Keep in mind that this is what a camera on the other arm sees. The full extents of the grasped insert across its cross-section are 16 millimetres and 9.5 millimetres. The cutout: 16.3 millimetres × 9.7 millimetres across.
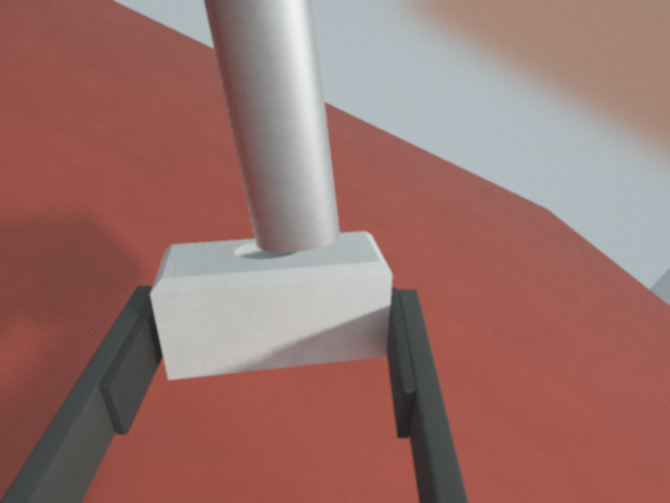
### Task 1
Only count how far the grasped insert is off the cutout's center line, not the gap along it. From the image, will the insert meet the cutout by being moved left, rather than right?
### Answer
Yes
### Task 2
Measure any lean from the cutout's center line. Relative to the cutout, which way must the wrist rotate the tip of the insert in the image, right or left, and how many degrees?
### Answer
Left, 6 degrees
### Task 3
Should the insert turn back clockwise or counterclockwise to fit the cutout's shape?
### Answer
counterclockwise
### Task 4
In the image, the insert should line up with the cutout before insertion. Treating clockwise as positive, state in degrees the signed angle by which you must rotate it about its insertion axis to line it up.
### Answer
-10°
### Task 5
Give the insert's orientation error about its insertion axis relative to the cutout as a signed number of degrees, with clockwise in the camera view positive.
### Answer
10°
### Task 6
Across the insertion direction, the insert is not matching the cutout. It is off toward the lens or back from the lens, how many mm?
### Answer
Toward the lens, 22.9 mm.
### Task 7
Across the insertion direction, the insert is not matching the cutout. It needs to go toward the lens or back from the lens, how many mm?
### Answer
Back from the lens, 22.9 mm.
